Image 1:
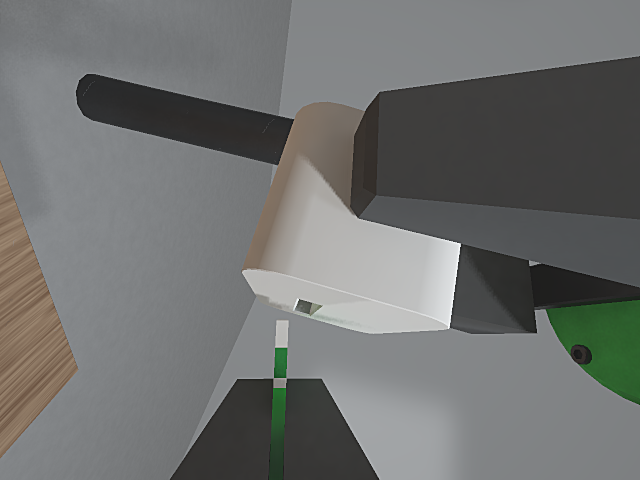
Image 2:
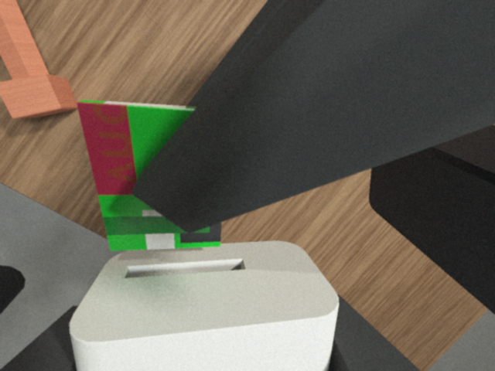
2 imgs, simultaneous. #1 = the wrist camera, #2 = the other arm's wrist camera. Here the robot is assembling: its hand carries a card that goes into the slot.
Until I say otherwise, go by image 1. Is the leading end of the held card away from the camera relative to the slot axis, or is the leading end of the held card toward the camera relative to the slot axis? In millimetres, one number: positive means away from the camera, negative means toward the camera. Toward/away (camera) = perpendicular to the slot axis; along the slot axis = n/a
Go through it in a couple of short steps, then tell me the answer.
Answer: Image 1: leading end at [282, 323], slot at [304, 309]
Image 2: leading end at [168, 246], slot at [186, 267]
Let g be the gap along the axis, d the offset away from image 1's camera, and s the offset to the right in image 1
s ≈ -3.6 mm
In image 1 it looks 4.2 mm out along the axis: 1.0 g + 0.1 d = 4.2
In image 2 it looks -4.0 mm across the axis (right is positive): -1.0 d - 0.06 s = -4.0
Solving: g = 3.8 mm, d = 4.2 mm
Answer: 4.2
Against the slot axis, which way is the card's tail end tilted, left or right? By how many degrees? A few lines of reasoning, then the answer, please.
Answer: Leading end at [282, 323]
20 mm back along its center line: [277, 431]
If it were straight, that would be at [251, 427]
The difference has a component of 26.0 px right
At about 5.22 px/mm, that's 26.0 / 5.22 = 5.0 mm
Its tail end leans asin(5.0 / 20) = 14° that way, so its leading end points left
Answer: Right, 14 degrees
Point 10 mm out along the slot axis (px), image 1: [290, 360]
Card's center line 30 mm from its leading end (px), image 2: [158, 117]
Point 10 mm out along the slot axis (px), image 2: [185, 227]
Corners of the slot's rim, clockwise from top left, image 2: [128, 267], [241, 259], [243, 268], [123, 277]
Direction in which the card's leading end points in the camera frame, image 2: [-0.10, 0.87, 0.49]
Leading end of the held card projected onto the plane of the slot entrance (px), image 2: [168, 260]
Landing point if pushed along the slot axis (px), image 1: [287, 306]
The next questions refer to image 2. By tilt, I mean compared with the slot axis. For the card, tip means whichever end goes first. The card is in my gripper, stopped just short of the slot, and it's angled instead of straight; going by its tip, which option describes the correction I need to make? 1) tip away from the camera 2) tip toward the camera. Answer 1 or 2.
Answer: 2
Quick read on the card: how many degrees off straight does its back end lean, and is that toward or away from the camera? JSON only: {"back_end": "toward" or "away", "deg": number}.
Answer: {"back_end": "toward", "deg": 14}
